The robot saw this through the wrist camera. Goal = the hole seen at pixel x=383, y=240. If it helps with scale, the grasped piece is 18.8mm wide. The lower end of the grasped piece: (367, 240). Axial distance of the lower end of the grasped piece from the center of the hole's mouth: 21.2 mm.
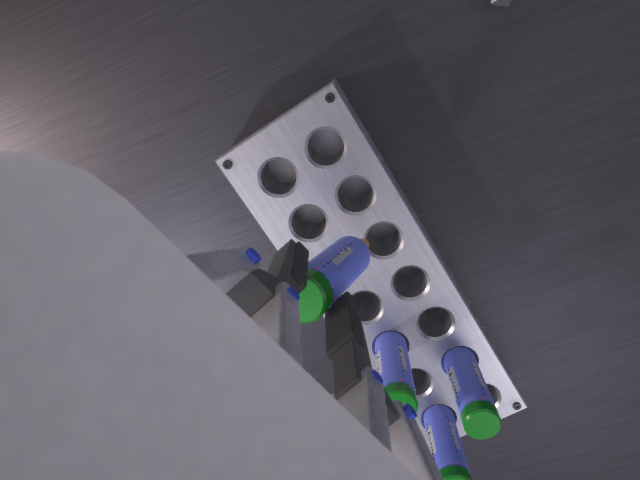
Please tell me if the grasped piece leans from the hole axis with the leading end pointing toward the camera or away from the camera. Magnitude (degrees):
away, 7°
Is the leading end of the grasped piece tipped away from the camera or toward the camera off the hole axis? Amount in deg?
away, 7°
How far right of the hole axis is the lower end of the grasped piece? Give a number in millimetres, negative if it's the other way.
-8.6
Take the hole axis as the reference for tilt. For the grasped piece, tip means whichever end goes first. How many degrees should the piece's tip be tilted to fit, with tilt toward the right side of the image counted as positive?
-17°
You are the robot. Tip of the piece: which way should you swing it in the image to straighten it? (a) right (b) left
b
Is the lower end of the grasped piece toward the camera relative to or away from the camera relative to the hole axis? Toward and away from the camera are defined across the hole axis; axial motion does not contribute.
toward
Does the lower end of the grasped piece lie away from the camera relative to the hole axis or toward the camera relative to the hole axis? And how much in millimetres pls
toward, 9.1 mm
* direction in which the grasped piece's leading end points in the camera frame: [0.36, -0.25, 0.90]
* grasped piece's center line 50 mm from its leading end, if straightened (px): (371, 280)
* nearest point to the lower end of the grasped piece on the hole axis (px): (386, 254)
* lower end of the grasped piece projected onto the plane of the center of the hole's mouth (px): (366, 227)
